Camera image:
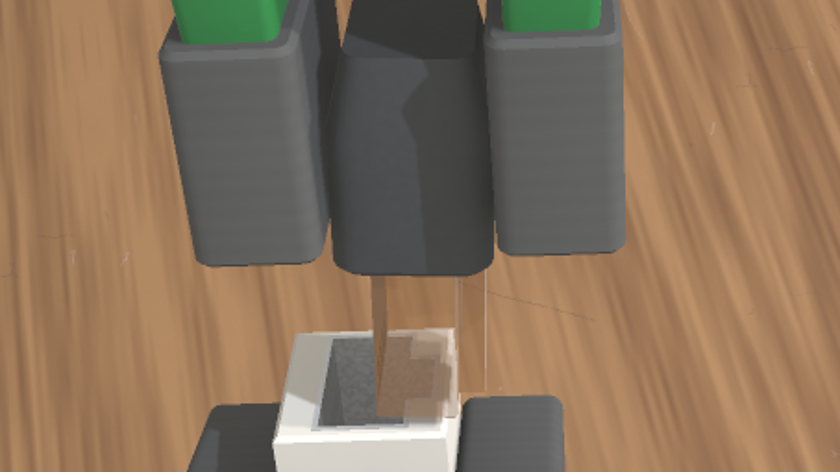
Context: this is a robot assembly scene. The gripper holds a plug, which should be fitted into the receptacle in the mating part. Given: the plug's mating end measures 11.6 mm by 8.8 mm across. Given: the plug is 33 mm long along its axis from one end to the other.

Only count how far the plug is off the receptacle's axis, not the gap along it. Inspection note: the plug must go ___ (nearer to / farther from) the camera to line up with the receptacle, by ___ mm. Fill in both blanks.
Farther from, 1.7 mm
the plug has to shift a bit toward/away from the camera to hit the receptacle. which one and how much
away, 1.7 mm
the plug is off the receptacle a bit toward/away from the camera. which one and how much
toward, 1.7 mm
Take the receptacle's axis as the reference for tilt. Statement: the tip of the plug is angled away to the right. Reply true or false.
false
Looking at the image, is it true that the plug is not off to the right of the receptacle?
No
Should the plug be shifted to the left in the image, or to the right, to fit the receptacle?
It should be shifted to the left.
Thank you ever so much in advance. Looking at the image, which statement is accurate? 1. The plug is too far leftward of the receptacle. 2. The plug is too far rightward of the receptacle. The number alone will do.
2
